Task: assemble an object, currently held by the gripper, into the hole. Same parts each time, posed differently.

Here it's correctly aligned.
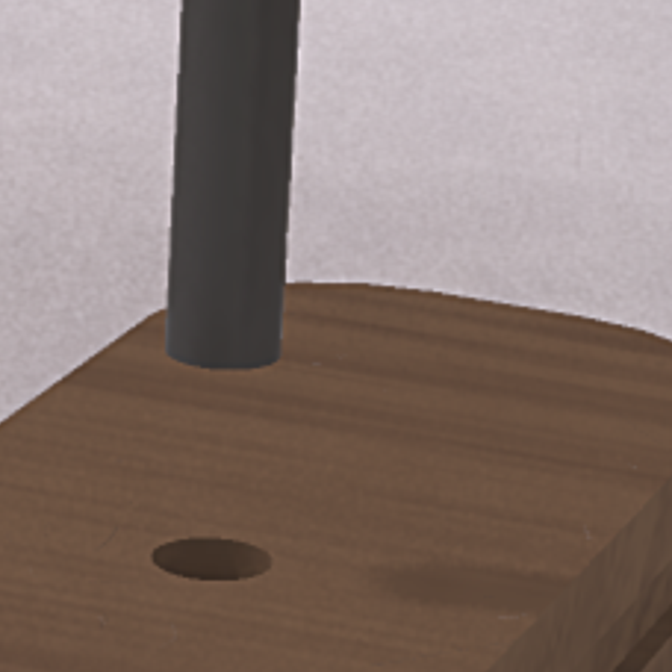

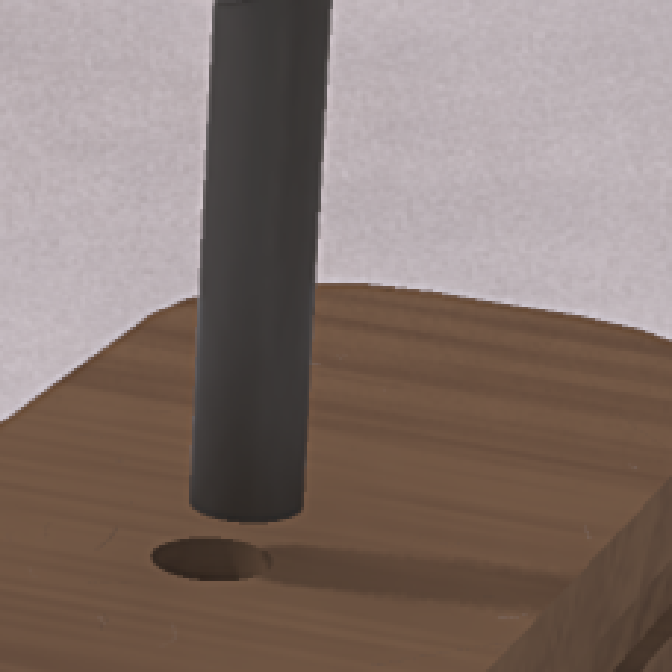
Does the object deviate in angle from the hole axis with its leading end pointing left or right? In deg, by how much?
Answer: 0°
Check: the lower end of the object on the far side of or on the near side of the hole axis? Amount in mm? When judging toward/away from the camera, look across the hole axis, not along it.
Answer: 0 mm
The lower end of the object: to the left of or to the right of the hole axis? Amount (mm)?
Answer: 2 mm right
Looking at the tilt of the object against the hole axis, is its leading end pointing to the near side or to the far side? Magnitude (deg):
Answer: 0°
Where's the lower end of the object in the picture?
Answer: [245, 503]
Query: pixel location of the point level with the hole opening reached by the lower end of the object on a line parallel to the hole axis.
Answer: [242, 558]
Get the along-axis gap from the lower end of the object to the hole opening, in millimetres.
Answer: 4

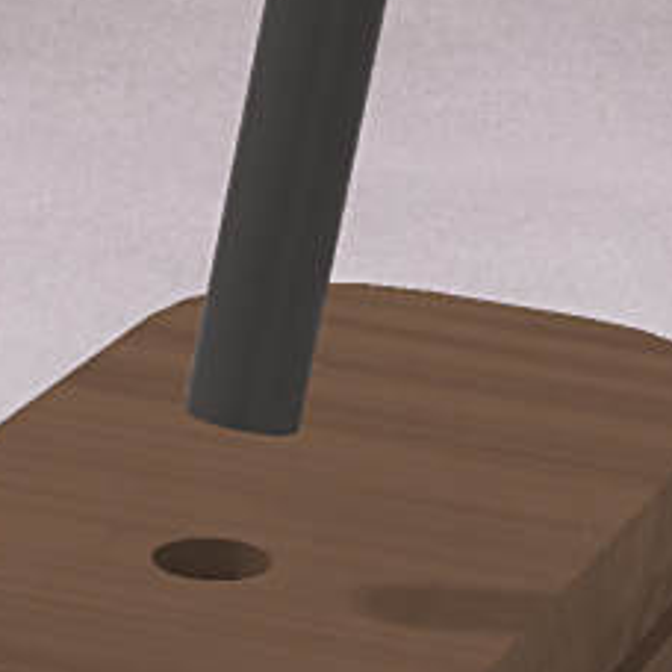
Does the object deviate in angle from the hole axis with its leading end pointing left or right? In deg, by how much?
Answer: 8° left
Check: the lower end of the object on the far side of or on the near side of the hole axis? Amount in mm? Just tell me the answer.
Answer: 5 mm to the near side
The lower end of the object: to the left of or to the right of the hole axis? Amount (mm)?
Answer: 2 mm right
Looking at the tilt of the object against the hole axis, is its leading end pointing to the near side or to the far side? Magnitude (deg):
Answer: 7° to the near side
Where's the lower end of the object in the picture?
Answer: [241, 419]
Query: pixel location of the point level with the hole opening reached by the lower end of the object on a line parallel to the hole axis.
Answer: [232, 584]
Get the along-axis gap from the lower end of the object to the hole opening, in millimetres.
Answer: 13

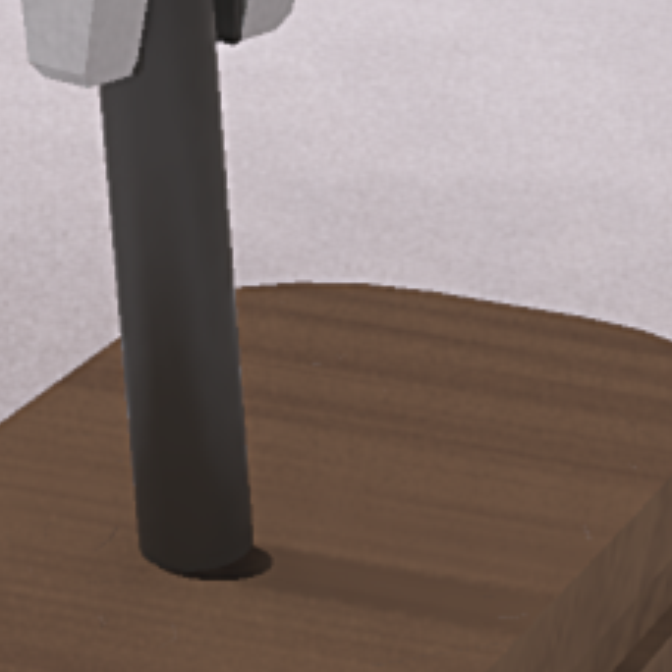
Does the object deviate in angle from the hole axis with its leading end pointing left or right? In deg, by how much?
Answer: 6° right
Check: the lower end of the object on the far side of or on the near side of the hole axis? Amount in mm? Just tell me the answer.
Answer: 1 mm to the far side
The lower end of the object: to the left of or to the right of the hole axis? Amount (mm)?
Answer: 1 mm left
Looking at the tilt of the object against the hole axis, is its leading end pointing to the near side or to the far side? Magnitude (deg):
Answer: 9° to the far side
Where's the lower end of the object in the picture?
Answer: [196, 542]
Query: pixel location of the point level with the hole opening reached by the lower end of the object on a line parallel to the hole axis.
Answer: [195, 554]
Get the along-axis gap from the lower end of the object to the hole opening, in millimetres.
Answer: 1
